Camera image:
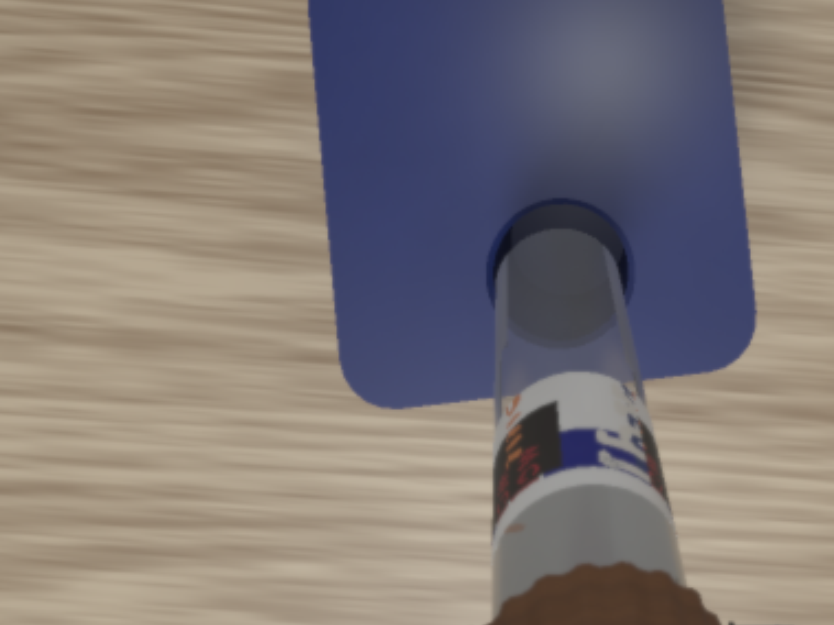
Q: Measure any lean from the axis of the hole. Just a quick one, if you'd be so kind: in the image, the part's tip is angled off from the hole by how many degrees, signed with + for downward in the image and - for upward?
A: -16.1°

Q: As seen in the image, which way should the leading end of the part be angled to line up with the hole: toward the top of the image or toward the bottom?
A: bottom

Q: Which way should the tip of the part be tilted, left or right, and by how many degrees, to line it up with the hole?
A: Right, 5.1 degrees

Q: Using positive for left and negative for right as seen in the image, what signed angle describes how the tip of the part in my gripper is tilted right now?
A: 5.1°

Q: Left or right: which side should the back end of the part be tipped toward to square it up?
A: Left
